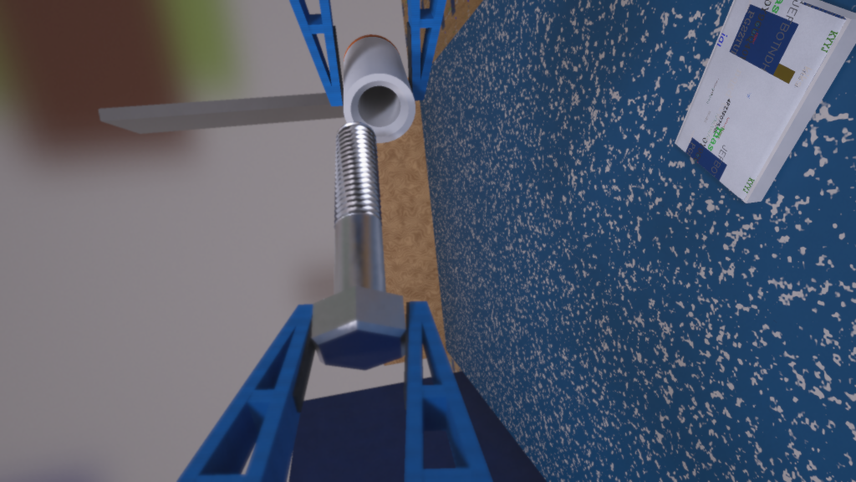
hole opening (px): (379, 109)
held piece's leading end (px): (356, 137)
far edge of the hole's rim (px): (381, 129)
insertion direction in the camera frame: [-0.14, -0.58, 0.80]
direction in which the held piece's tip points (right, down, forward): [-0.11, -0.77, 0.62]
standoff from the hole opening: 8.1 mm
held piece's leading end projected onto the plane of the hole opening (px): (355, 123)
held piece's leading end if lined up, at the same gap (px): (381, 122)
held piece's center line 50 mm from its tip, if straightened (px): (362, 265)
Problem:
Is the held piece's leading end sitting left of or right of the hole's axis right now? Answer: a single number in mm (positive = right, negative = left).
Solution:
-6.6
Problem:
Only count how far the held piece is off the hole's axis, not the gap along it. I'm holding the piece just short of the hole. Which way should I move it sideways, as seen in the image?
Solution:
Right.
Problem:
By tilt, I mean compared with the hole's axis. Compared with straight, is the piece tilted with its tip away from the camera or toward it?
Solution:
It's tilted with its tip toward the camera.
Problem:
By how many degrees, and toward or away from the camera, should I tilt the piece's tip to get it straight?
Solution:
15 degrees, away from the camera.
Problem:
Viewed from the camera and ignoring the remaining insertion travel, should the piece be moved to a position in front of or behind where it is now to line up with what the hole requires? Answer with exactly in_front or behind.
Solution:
in_front
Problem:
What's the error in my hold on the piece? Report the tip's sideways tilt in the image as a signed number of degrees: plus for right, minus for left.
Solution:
2°
